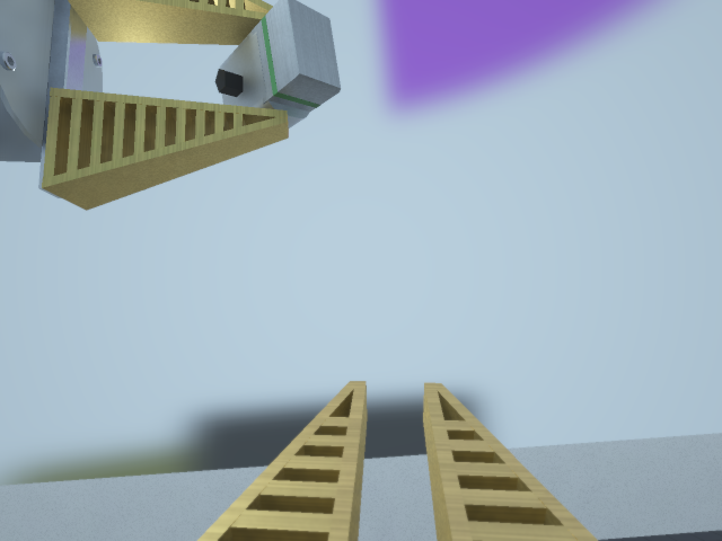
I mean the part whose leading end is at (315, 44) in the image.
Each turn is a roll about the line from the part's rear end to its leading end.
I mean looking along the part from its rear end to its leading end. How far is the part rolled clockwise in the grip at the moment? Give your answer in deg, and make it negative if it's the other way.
10

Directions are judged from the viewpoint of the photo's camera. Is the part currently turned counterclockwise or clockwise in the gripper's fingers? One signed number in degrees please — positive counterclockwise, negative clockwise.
10

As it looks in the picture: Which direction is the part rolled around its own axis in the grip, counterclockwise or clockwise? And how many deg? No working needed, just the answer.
counterclockwise, 10°

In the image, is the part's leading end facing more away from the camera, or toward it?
toward
